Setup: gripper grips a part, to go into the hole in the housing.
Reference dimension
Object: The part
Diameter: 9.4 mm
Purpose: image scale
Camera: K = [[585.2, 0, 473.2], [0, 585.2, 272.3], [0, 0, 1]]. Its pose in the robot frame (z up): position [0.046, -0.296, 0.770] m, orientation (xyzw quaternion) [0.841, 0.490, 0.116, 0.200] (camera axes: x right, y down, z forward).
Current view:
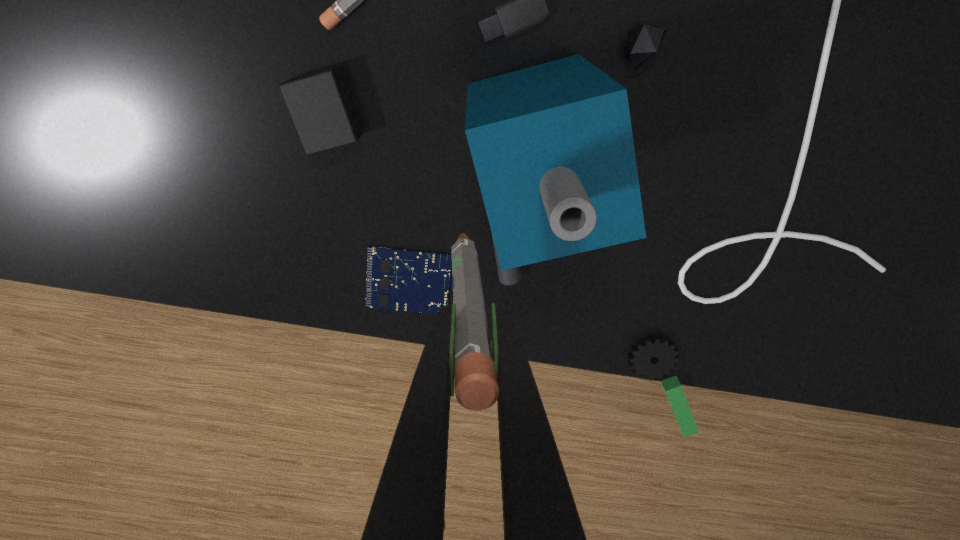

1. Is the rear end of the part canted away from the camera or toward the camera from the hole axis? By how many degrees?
Toward, 3.8°
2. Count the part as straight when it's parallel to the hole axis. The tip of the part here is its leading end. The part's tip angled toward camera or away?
away
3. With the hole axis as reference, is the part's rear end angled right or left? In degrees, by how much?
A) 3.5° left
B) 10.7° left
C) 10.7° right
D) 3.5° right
D
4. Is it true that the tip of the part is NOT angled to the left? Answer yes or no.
no
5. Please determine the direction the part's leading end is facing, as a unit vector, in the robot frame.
[0.04, -0.08, -1.00]
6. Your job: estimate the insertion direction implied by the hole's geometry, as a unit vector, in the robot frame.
[0.00, 0.00, -1.00]
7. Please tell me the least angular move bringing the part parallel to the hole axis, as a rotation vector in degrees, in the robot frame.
[4, 2, 0]
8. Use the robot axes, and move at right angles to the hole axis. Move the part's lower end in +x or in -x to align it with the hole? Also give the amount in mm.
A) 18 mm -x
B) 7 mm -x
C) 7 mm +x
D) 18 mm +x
D
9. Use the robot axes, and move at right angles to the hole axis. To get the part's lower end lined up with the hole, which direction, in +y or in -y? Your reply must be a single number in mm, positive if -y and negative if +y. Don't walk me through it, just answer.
-39
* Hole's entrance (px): (573, 220)
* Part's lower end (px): (462, 232)
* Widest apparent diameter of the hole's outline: 26 px
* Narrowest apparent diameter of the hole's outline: 23 px
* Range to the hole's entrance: 22.9 cm
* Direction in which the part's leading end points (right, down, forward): [-0.05, -0.38, 0.92]
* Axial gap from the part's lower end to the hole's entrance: 3 mm
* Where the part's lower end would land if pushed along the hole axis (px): (462, 229)
